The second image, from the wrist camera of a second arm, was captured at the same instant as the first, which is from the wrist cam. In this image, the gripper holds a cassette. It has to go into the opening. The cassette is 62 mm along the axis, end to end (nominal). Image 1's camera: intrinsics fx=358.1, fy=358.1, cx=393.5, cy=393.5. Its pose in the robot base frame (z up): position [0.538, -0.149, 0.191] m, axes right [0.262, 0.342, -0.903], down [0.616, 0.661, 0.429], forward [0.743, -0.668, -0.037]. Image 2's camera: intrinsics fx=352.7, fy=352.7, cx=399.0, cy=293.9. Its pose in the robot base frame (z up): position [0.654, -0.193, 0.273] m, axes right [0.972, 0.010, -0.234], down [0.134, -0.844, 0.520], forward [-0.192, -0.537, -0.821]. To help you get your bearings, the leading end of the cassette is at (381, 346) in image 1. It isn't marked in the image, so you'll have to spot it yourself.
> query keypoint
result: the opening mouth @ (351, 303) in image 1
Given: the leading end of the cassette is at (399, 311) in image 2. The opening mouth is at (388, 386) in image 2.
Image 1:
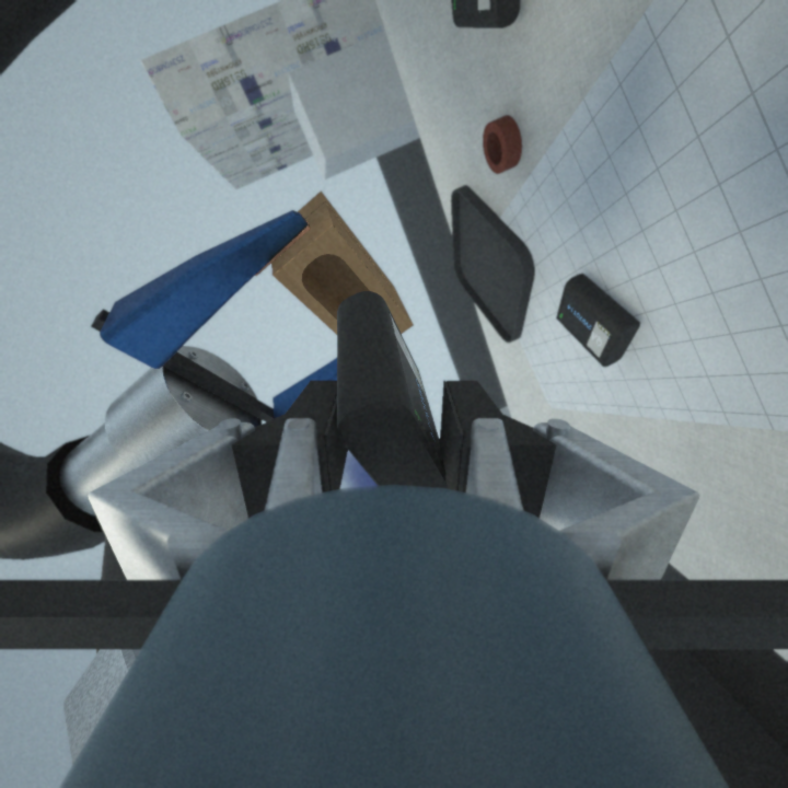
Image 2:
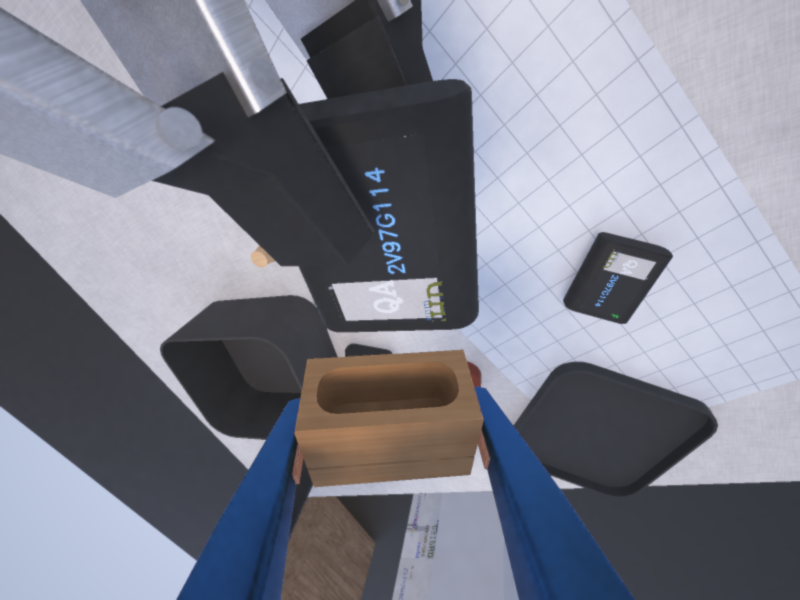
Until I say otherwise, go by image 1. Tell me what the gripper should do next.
Swing the cassette's rear end 6° right and 8° away from the camera, pivoting on its leading end. Turn it 11° counterclockwise, as seen from its rear end. Move the cassette 6.3 mm left and 3.0 mm toward the camera. Then push it straight in.
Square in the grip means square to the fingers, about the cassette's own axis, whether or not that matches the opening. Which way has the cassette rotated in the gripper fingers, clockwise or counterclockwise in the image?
Counterclockwise
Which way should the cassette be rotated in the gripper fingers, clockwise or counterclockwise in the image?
Clockwise
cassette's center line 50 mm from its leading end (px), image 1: (397, 437)
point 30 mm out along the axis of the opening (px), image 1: (363, 343)
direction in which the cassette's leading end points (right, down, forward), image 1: [-0.12, -0.64, 0.76]
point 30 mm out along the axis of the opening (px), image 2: (384, 326)
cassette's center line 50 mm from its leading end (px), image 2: (363, 159)
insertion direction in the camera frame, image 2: [0.01, 0.79, 0.62]
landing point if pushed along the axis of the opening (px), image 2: (400, 374)
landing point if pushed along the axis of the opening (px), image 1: (366, 304)
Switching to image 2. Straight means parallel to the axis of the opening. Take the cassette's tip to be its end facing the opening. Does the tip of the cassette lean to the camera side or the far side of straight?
It leans to the far side, by 3°.
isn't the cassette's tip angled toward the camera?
no
